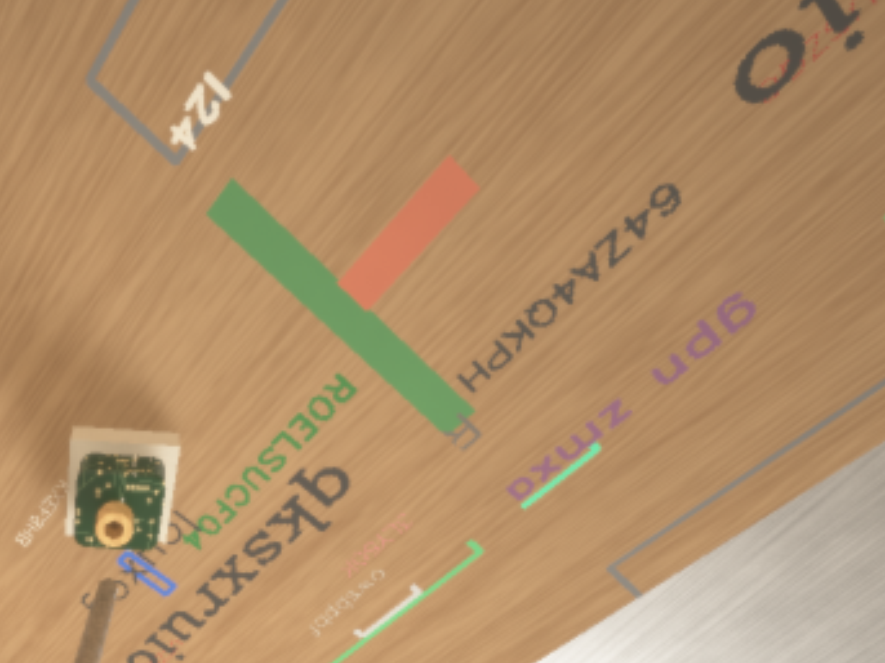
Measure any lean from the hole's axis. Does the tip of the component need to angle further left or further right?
Further left
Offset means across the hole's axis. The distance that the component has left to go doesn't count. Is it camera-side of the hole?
No.
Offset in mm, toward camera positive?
-3 mm
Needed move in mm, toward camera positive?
3 mm
